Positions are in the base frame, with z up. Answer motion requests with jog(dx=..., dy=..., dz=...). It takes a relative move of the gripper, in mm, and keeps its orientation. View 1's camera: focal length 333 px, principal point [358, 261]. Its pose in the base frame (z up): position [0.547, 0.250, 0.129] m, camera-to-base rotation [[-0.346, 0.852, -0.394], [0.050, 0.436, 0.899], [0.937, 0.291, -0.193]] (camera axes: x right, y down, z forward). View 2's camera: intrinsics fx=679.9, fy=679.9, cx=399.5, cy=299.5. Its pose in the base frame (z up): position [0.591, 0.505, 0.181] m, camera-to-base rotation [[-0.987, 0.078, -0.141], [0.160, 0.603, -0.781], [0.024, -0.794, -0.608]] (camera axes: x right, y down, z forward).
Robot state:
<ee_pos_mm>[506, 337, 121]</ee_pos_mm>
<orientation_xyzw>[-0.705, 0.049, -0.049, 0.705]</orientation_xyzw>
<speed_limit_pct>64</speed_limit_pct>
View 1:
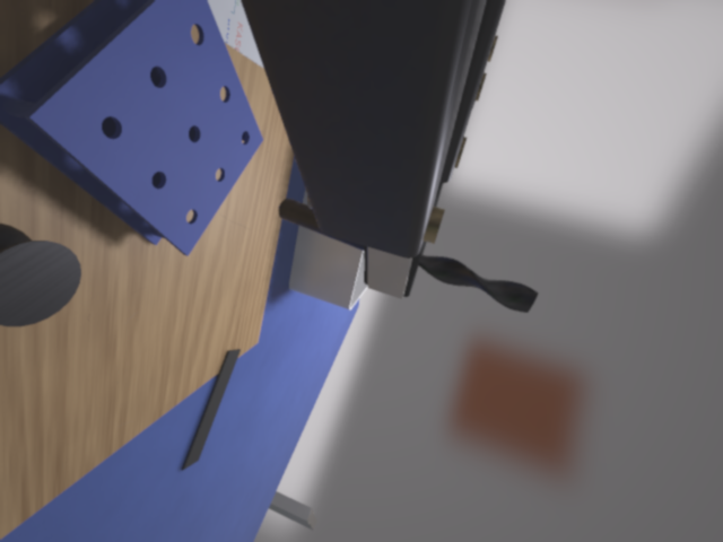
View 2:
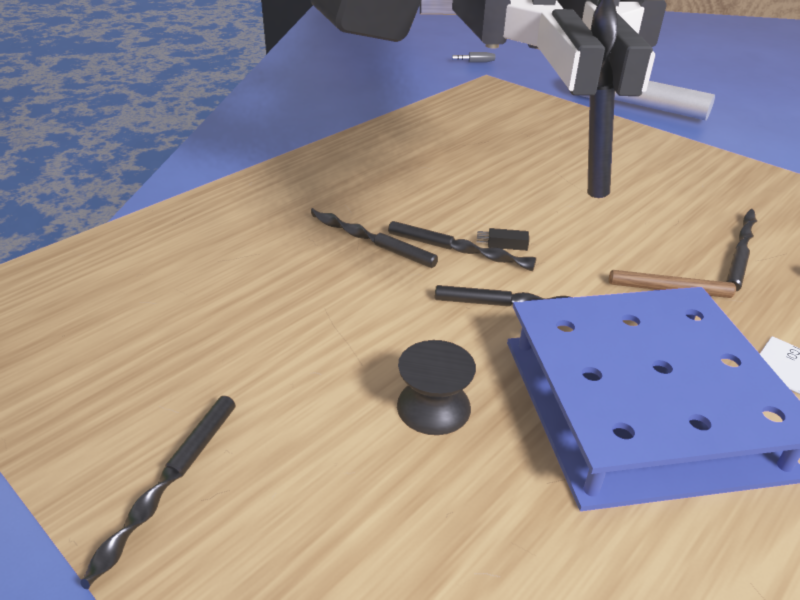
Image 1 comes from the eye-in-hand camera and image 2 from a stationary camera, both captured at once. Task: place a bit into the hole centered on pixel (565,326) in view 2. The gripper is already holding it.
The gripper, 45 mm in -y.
jog(dx=0, dy=-45, dz=0)
